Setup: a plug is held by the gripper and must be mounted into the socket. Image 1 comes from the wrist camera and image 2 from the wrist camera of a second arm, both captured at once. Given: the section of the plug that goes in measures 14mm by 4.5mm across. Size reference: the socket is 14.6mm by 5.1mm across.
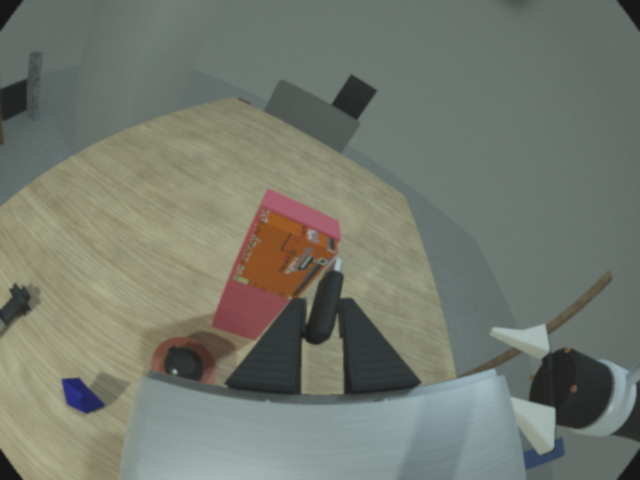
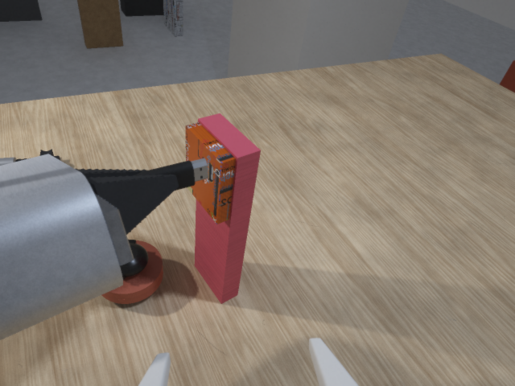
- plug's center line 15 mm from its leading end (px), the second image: (182, 175)

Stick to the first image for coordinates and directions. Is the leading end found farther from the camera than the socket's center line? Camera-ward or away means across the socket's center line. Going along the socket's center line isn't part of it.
no

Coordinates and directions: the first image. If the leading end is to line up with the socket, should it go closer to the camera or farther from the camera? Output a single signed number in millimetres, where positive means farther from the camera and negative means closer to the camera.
7

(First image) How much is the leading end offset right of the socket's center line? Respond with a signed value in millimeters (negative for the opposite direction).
15

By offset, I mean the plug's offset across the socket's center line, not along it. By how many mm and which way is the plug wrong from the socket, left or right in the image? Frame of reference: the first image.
15 mm right

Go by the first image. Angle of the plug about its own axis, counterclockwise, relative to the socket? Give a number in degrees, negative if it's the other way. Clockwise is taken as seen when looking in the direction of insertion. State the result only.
1
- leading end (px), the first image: (333, 266)
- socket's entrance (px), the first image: (306, 263)

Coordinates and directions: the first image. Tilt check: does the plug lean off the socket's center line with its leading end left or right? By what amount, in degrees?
right, 12°

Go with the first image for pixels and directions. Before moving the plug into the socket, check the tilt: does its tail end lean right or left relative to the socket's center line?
left
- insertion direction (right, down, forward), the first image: [0.00, -0.66, 0.75]
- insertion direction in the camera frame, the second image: [0.80, -0.32, 0.51]
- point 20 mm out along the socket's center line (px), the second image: (183, 182)

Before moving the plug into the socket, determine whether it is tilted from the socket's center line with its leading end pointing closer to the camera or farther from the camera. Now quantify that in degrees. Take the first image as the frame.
farther, 1°
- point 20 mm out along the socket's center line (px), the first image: (304, 291)
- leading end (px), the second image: (206, 169)
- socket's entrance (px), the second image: (211, 173)
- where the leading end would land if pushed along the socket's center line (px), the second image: (220, 164)
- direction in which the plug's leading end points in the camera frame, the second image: [0.90, -0.26, 0.34]
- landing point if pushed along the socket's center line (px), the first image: (333, 254)

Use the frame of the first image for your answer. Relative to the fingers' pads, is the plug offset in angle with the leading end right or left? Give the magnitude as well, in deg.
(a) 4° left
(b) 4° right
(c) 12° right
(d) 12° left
c
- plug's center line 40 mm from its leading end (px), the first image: (318, 334)

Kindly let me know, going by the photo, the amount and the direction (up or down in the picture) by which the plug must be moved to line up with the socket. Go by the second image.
Down, 3 mm
